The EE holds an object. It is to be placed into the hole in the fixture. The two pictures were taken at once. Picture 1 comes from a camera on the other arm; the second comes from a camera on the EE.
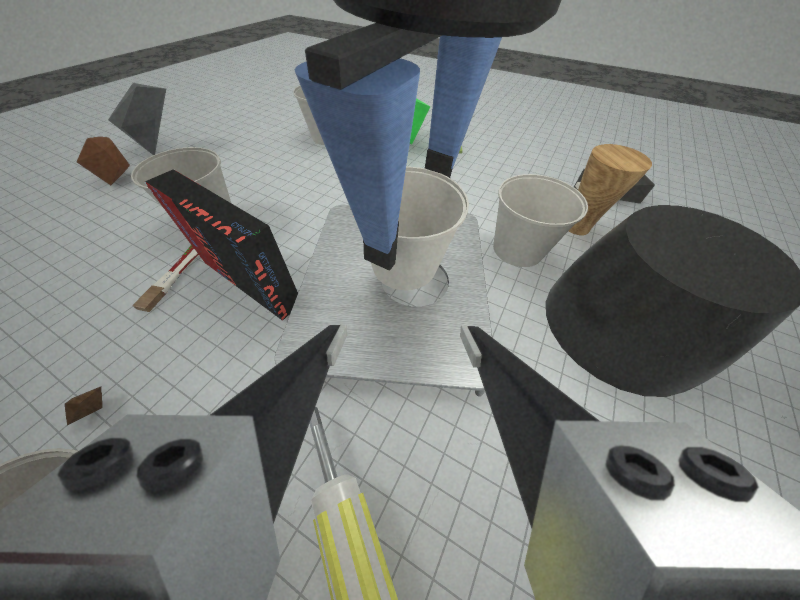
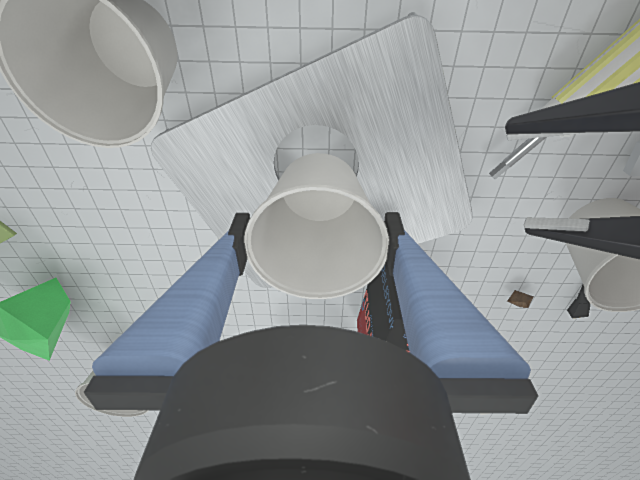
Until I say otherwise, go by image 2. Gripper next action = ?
Move the object 2.3 mm left and 7.7 mm closer to the camera. Then push it straight in.
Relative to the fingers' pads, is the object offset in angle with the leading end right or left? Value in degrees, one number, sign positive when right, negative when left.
0
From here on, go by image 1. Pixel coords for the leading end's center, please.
(404, 265)
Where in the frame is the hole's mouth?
(415, 279)
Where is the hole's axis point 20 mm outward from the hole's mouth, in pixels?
(416, 258)
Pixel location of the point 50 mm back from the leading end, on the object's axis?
(409, 200)
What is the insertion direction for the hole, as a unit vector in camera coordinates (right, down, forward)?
[-0.02, 0.60, 0.80]
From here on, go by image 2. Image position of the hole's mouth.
(316, 166)
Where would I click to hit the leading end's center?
(319, 189)
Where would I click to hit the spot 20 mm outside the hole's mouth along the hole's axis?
(315, 185)
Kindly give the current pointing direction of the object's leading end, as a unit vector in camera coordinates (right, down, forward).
[0.02, -0.63, 0.78]
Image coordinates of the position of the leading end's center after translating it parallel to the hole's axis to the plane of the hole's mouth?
(319, 178)
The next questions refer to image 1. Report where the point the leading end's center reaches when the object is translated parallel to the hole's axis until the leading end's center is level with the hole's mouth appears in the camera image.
(403, 276)
